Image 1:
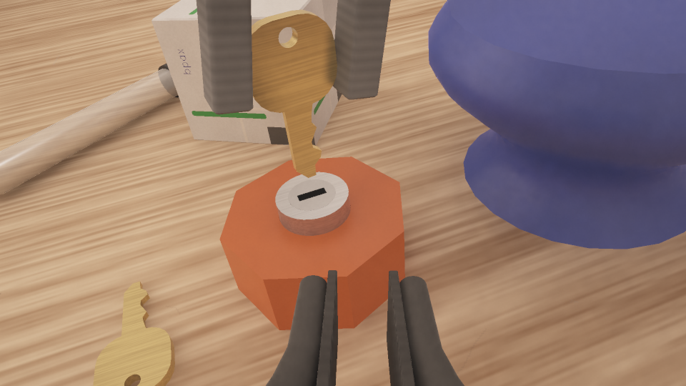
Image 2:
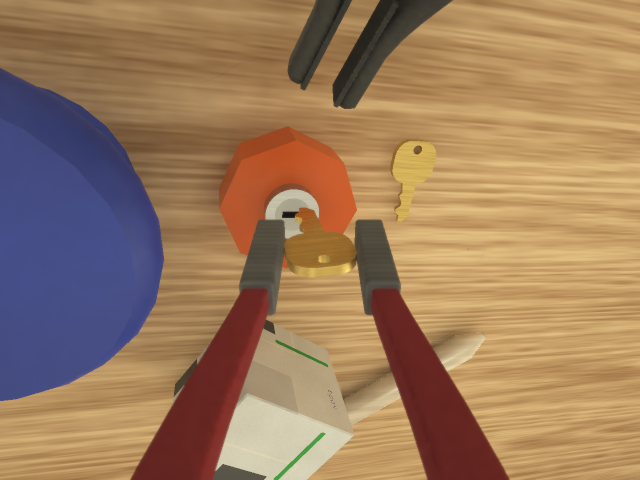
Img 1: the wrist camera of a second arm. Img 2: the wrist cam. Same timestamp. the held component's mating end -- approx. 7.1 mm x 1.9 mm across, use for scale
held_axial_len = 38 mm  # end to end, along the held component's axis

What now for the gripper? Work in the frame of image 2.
Twist the held component 6.1° clockwise, as seen from its rear end. Move the held component 0.004 m left and 0.006 m to the far side. Then push it straight in.

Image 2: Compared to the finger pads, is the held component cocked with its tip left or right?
Left

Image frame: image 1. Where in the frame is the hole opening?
(311,194)

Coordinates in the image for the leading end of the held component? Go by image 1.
(310,174)

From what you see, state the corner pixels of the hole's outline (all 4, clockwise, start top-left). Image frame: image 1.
(296,195), (323,187), (326,192), (299,201)

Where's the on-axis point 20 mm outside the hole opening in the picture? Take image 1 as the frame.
(300,131)

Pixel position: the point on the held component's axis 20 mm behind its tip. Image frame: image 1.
(297,101)

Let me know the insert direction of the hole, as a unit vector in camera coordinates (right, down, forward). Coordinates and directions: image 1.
[0.10, 0.77, 0.63]

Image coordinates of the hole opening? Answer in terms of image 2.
(292,214)

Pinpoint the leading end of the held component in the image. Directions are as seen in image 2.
(302,210)

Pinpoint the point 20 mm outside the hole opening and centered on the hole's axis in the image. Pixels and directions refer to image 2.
(302,240)

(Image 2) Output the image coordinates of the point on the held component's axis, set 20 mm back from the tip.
(313,238)

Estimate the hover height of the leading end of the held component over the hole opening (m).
0.012

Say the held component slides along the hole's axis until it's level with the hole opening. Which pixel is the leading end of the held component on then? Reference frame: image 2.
(296,196)

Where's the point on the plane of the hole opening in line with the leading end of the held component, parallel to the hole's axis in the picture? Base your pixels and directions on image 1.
(317,211)
